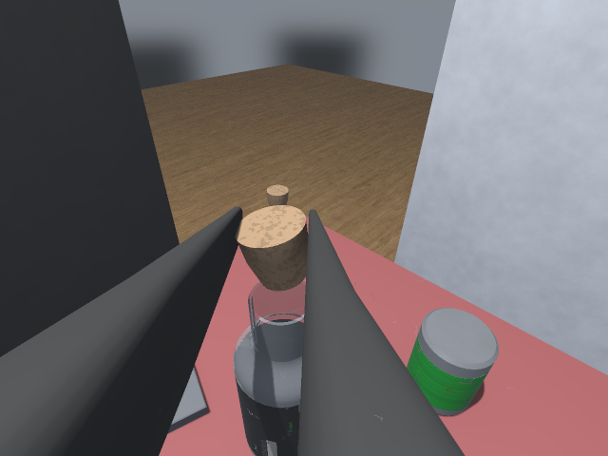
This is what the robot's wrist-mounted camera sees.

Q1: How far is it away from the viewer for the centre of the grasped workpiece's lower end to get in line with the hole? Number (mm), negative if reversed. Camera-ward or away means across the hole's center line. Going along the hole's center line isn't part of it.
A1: +0.6
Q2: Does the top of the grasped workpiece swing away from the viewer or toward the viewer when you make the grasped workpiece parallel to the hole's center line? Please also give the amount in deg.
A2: 1 deg toward
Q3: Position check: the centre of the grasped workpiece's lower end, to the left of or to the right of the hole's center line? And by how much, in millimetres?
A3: 1.1 mm right
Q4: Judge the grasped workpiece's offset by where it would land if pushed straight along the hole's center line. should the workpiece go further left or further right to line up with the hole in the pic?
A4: further left
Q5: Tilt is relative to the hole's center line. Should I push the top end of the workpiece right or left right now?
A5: Right
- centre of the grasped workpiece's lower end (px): [283, 273]
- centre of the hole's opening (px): [281, 298]
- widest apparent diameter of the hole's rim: 60 px
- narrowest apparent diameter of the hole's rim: 45 px
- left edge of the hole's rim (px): [251, 299]
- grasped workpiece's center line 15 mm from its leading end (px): [274, 241]
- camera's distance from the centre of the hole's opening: 13.6 cm
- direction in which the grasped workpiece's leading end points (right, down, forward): [0.17, 0.81, 0.57]
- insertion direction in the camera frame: [-0.02, 0.81, 0.58]
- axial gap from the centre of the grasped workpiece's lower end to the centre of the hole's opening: 13.9 mm
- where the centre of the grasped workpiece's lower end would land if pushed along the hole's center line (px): [284, 299]
